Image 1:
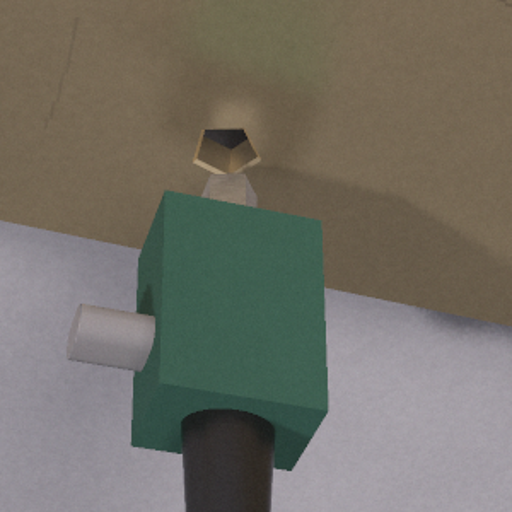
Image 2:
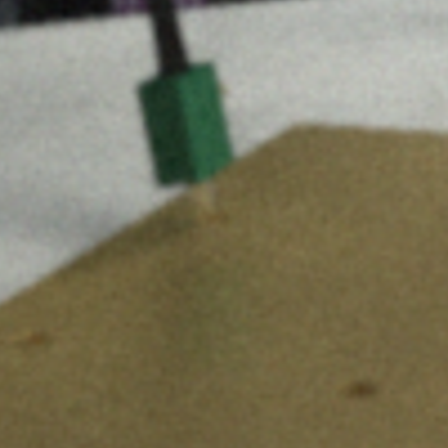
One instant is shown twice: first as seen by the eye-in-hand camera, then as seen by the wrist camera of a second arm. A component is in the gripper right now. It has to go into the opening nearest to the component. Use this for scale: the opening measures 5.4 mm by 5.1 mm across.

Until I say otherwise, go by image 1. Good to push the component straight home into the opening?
Not yet. Swing the component's back end 3 degrees left and 8 degrees toward the camera, pivoting on its tip. Roll it 3 degrees counterclockwise, as seen from its back end. Shift the component 1.7 mm toward the camera. Then slide it straight in.
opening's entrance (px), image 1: (226, 152)
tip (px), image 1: (228, 188)
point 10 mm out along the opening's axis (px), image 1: (219, 230)
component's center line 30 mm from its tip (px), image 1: (228, 484)
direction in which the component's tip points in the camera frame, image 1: [0.00, -0.84, 0.54]
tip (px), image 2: (202, 203)
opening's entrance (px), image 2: (213, 217)
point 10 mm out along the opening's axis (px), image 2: (210, 164)
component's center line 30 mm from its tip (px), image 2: (169, 46)
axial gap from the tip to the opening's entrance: 2.7 mm
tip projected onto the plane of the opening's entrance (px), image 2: (203, 218)
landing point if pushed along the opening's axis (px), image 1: (230, 168)
